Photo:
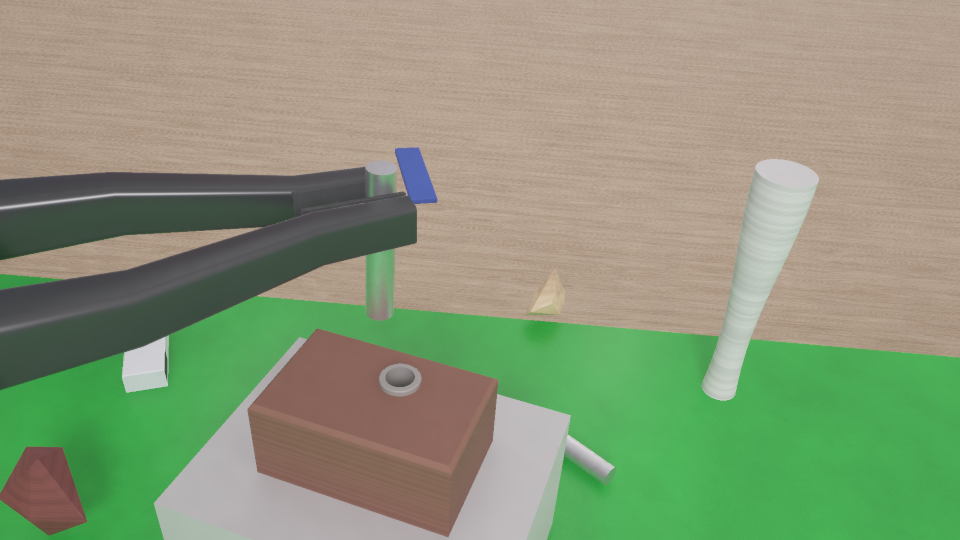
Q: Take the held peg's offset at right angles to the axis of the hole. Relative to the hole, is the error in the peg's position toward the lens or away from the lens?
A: Away from the lens

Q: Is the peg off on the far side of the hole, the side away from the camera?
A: Yes

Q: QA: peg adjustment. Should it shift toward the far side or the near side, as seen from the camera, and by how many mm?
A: Near side, 15.5 mm

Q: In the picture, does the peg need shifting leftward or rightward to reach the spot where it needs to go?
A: It needs shifting rightward.

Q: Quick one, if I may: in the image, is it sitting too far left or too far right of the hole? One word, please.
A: left

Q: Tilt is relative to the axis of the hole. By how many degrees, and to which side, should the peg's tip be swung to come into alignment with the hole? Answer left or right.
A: 2 degrees, right

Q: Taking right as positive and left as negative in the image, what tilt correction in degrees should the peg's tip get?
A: 2°
